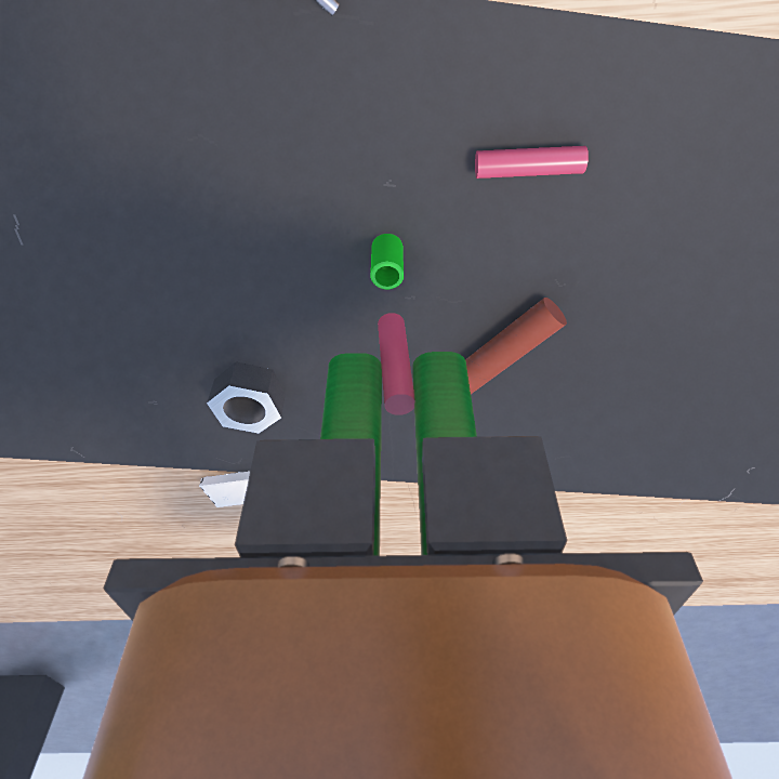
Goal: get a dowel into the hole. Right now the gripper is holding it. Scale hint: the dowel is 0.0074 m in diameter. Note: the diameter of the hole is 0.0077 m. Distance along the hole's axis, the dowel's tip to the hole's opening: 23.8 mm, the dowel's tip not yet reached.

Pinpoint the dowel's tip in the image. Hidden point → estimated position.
(391, 323)

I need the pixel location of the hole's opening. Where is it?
(387, 276)

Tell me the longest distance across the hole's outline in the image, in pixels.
25 px

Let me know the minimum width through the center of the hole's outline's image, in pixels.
20 px

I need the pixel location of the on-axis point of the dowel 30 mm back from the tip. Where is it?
(399, 402)

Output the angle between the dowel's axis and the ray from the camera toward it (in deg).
39 degrees

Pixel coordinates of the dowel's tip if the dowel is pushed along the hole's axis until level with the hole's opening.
(390, 274)

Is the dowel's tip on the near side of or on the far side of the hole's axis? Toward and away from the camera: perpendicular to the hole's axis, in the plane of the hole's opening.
Near side

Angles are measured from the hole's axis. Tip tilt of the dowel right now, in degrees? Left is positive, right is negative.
+4°

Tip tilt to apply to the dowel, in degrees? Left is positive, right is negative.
-4°
